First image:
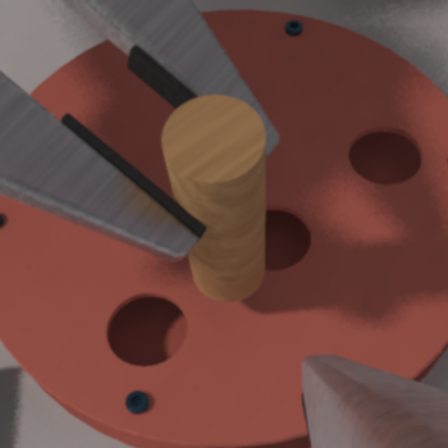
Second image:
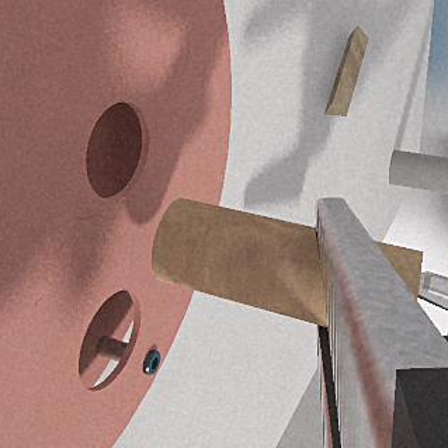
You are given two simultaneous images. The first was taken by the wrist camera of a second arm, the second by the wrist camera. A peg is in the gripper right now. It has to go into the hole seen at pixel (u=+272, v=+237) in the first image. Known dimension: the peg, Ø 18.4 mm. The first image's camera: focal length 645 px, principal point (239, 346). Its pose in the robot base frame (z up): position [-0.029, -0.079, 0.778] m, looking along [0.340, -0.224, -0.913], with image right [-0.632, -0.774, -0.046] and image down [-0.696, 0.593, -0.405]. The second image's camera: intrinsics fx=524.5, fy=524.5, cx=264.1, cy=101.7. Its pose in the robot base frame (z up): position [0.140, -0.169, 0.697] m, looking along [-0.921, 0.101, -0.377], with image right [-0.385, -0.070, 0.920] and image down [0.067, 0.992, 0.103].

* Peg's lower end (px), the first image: (228, 268)
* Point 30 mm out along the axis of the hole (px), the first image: (272, 166)
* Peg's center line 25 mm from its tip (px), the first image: (222, 218)
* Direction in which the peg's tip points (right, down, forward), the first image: [0.03, 0.32, 0.95]
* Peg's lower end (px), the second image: (172, 238)
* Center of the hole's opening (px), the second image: (120, 150)
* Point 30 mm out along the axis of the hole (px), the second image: (244, 171)
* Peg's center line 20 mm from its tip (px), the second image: (256, 259)
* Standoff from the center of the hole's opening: 11.1 mm
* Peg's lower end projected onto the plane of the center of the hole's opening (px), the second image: (131, 229)
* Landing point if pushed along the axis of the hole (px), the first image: (231, 290)
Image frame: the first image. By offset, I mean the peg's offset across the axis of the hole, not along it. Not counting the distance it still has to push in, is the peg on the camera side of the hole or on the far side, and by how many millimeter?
On the camera side, 16.0 mm.
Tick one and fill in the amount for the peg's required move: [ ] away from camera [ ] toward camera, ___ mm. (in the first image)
Away from camera, 16.0 mm
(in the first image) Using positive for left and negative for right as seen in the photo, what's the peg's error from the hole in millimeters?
+12.1 mm
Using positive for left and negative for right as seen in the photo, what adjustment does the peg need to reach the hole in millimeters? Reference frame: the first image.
-12.1 mm
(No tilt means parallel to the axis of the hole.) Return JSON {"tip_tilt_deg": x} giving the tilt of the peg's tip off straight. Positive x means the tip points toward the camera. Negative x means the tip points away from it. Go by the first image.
{"tip_tilt_deg": -5}
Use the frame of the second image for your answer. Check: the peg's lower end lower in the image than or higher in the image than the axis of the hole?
Lower
